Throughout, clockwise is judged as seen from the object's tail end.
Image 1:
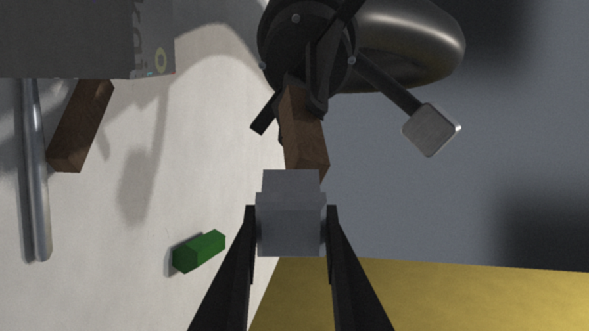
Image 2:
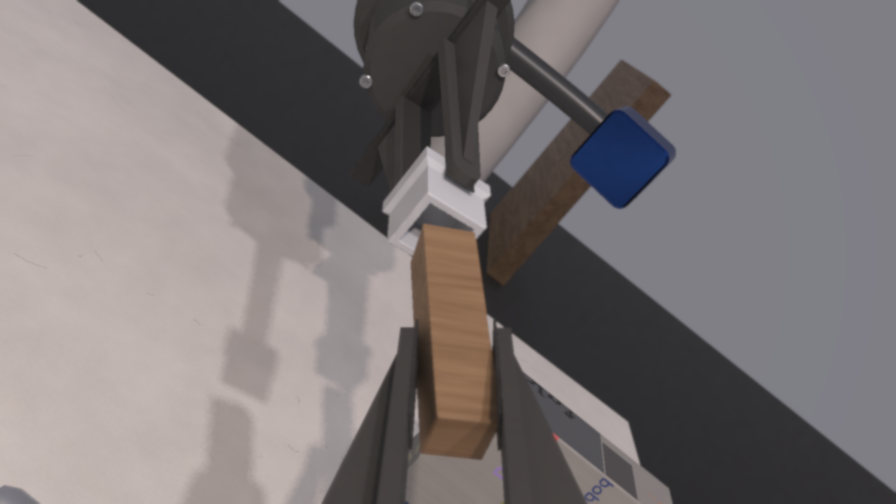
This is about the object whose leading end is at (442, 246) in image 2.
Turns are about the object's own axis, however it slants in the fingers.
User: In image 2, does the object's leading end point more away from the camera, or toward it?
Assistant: Away

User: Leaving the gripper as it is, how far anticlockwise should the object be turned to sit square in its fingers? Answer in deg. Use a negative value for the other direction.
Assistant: 16
